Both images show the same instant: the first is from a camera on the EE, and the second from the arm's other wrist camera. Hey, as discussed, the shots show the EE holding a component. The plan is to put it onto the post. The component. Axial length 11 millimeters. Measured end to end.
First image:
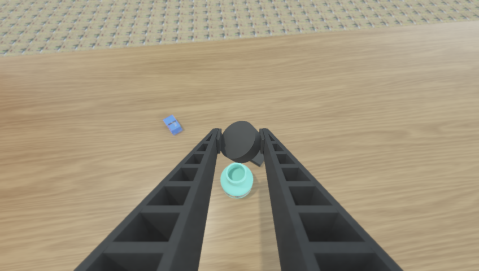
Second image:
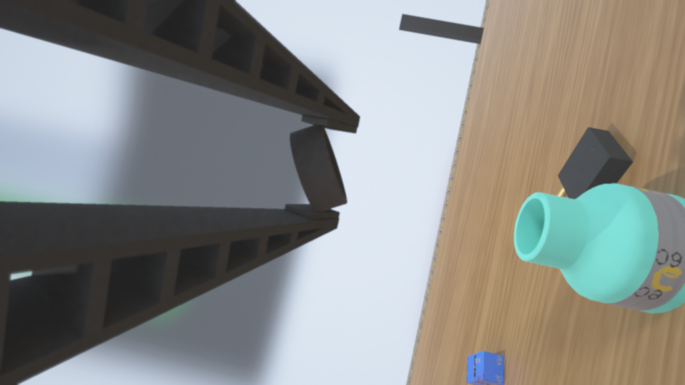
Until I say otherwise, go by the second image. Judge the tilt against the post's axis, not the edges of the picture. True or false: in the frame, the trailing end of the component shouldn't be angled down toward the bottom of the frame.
True
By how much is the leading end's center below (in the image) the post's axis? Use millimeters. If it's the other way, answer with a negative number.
-7.6
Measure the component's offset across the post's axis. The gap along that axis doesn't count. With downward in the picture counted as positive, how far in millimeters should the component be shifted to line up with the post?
+7.6 mm
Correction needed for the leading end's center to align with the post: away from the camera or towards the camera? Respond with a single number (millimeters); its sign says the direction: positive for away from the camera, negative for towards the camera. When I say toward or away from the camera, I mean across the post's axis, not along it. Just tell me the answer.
2.5
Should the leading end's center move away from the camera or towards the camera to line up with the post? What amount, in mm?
Away, 2.5 mm
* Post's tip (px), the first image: (236, 172)
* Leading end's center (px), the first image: (243, 144)
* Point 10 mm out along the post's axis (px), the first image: (236, 169)
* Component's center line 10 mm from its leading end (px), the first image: (237, 139)
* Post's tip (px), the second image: (529, 226)
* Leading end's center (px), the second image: (334, 163)
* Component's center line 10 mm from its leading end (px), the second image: (308, 172)
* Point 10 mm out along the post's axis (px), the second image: (500, 220)
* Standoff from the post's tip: 70.8 mm
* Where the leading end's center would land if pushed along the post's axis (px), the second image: (537, 205)
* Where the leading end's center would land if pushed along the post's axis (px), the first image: (243, 174)
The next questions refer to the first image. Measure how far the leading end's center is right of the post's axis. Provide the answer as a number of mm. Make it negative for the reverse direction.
7.6
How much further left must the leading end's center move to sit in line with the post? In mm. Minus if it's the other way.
7.6
